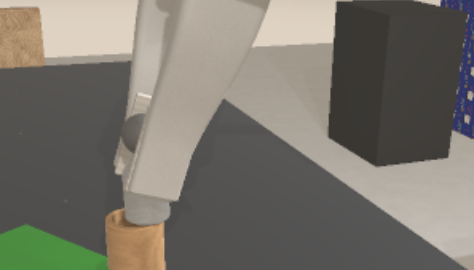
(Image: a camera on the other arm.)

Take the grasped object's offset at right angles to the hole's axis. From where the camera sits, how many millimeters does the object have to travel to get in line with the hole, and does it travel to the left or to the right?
4.9 mm, to the left
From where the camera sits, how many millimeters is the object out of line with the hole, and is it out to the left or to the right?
4.9 mm, to the right
